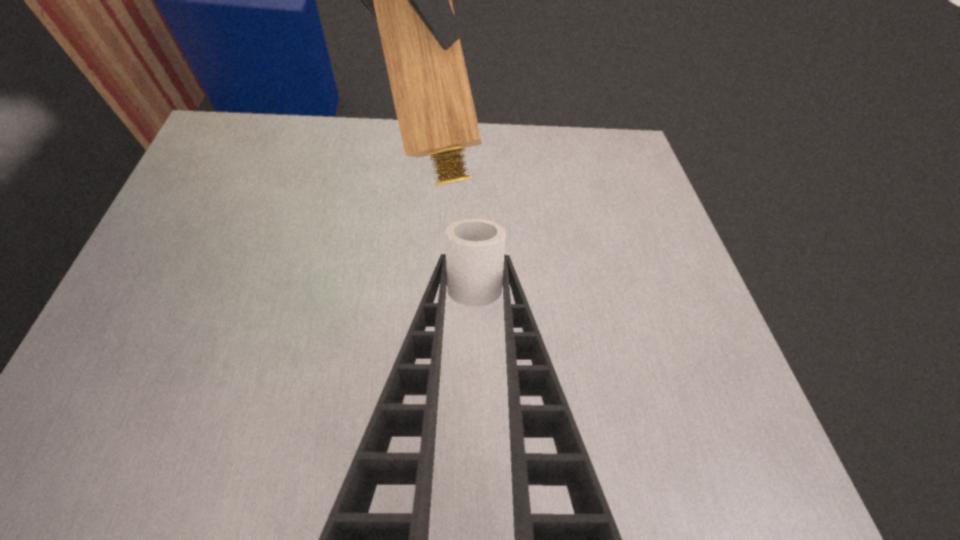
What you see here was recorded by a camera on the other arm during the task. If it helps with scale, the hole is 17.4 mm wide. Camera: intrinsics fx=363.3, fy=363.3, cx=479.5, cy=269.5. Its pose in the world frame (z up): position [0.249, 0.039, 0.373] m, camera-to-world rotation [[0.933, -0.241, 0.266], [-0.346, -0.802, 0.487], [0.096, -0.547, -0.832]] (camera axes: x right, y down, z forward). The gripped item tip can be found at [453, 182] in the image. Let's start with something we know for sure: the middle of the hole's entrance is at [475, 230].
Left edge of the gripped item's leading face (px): [436, 185]
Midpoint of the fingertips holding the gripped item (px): [427, 41]
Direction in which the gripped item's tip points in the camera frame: [0.19, 0.95, 0.25]
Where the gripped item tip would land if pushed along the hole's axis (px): [454, 213]
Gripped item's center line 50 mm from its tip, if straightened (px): [450, 37]
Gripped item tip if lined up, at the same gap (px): [475, 197]
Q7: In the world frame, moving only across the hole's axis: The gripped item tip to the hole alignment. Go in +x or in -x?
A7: +x
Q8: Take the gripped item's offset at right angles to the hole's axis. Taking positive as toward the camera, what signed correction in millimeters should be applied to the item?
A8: +16.9 mm
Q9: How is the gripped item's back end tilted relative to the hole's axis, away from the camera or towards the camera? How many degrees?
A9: Away, 18 deg
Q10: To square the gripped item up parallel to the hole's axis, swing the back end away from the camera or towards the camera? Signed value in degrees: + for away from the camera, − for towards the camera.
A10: -18
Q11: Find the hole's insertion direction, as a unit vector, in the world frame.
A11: [-0.08, -0.41, -0.91]
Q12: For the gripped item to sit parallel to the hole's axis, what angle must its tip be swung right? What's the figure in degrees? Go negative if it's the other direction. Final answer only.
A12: -12
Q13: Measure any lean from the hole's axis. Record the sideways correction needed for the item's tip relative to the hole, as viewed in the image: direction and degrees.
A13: Left, 12°
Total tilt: 21 deg
